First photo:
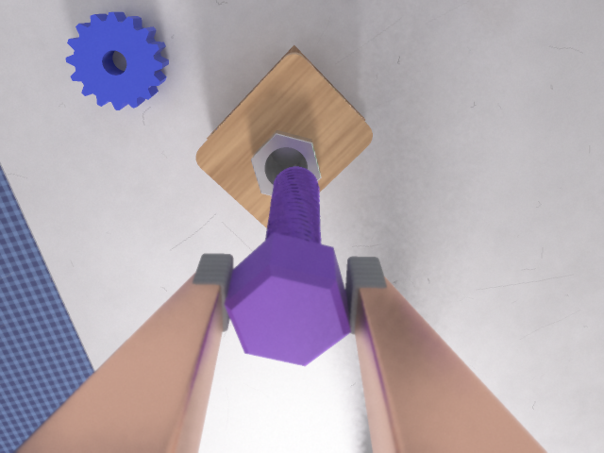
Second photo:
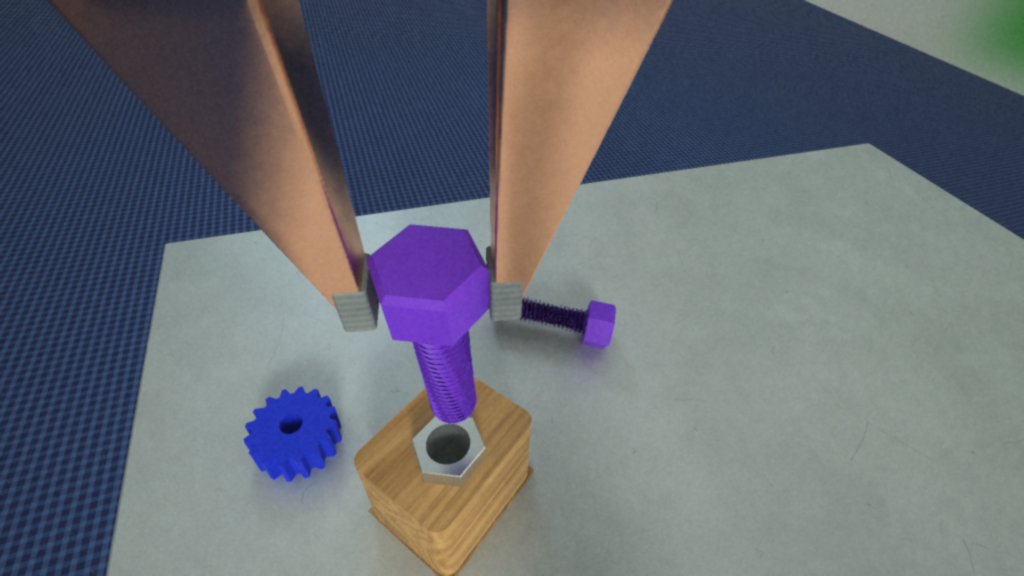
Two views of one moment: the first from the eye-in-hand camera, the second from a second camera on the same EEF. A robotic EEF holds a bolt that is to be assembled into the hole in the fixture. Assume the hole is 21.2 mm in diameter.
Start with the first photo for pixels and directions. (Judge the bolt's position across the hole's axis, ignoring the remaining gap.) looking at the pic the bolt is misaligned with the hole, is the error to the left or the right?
to the right

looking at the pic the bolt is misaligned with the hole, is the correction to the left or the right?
to the left

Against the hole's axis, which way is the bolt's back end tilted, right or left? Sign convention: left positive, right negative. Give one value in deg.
+1.5

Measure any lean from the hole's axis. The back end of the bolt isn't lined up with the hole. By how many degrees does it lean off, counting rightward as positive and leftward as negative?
-1.5°

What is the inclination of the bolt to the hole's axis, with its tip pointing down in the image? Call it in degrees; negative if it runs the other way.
-8.3

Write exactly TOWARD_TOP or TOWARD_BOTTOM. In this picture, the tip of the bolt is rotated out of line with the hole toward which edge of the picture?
TOWARD_TOP
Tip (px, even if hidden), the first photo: [296, 187]
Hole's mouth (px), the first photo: [286, 168]
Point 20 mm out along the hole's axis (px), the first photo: [285, 178]
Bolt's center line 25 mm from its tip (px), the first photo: [294, 213]
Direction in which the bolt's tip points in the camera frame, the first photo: [0.02, -0.46, 0.89]
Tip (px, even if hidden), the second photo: [453, 402]
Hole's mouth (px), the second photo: [448, 443]
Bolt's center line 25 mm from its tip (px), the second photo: [448, 374]
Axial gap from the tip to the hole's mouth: 33.2 mm
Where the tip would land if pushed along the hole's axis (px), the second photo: [458, 442]
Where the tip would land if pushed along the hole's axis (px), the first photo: [296, 169]

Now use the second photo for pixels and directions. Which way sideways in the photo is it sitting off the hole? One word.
right

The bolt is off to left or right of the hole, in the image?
Right

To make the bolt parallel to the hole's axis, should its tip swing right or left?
Left

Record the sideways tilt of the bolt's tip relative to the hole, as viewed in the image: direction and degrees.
Right, 2.1°

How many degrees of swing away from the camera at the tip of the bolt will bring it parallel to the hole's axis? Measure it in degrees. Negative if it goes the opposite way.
-8.1

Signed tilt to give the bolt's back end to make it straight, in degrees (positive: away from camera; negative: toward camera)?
+8.1°
